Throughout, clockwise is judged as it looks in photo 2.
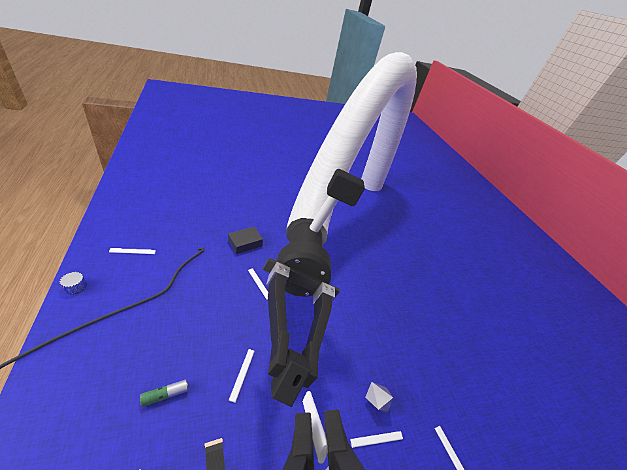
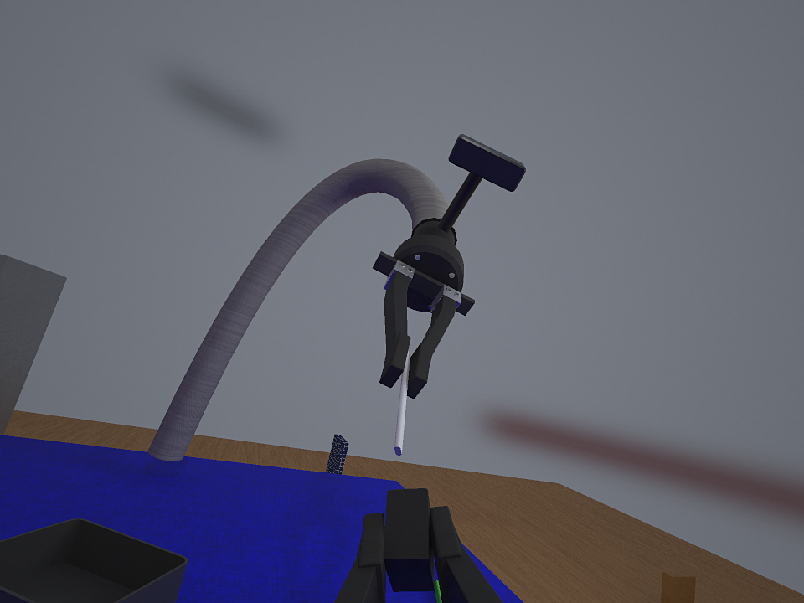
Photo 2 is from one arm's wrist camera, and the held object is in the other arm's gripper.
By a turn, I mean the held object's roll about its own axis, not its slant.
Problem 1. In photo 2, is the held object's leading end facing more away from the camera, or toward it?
Toward
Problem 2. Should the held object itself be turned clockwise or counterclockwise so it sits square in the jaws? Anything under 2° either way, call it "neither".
Clockwise
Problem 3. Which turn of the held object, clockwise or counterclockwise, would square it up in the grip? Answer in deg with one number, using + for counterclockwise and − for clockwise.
-32
